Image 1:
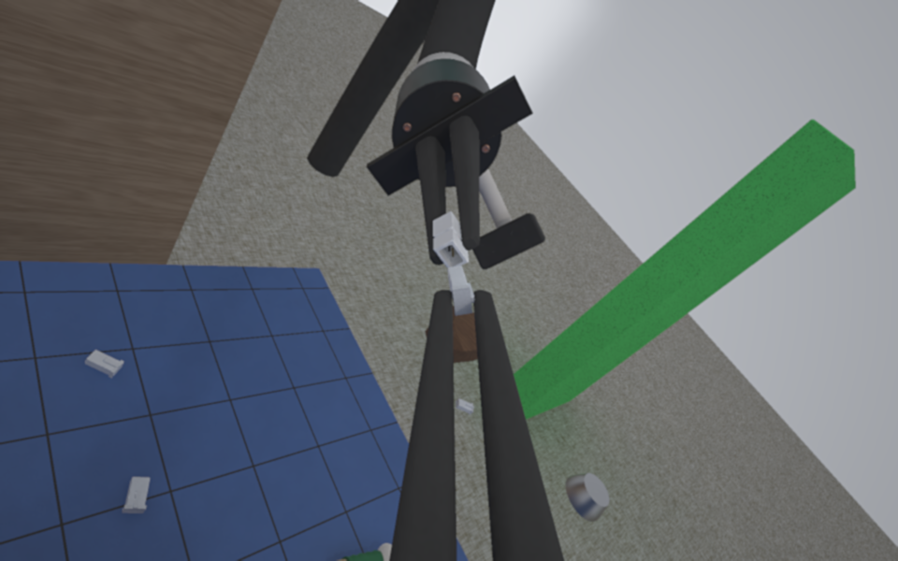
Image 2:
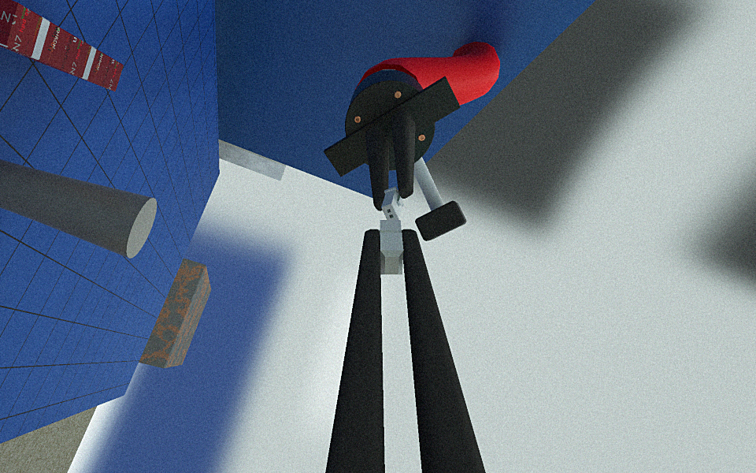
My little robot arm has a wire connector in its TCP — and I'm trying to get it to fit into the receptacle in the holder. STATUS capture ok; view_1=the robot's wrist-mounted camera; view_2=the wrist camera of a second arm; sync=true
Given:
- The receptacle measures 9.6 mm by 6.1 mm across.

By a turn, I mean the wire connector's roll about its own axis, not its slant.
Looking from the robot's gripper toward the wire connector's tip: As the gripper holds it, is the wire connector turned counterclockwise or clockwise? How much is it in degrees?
counterclockwise, 7°
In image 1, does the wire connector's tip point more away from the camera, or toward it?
away
